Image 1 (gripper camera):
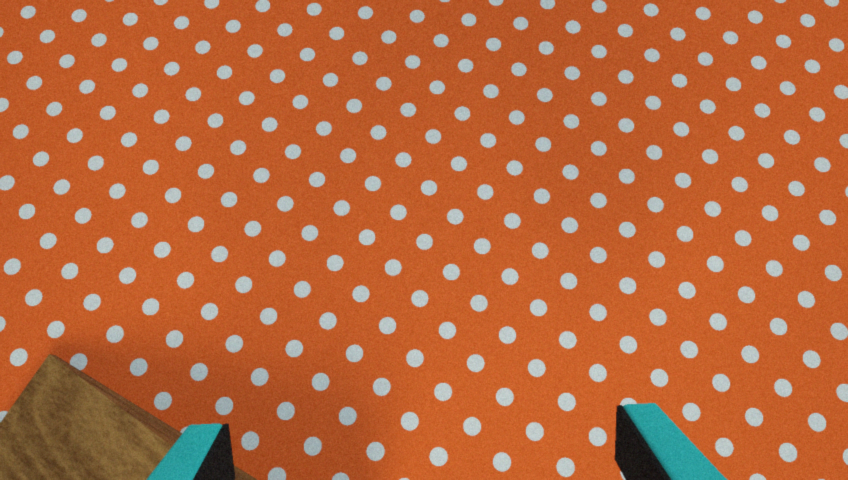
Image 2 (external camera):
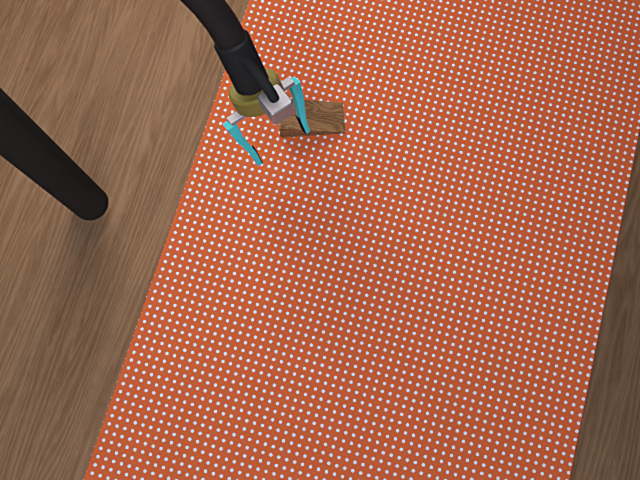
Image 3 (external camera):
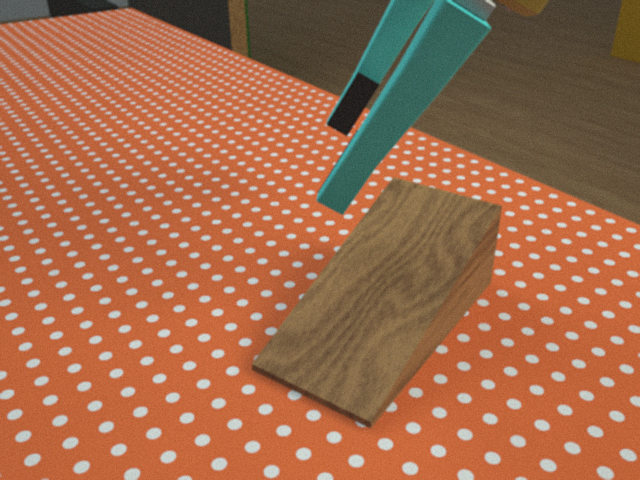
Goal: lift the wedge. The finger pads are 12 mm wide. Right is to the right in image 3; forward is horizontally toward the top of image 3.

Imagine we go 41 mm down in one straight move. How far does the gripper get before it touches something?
About 15 mm
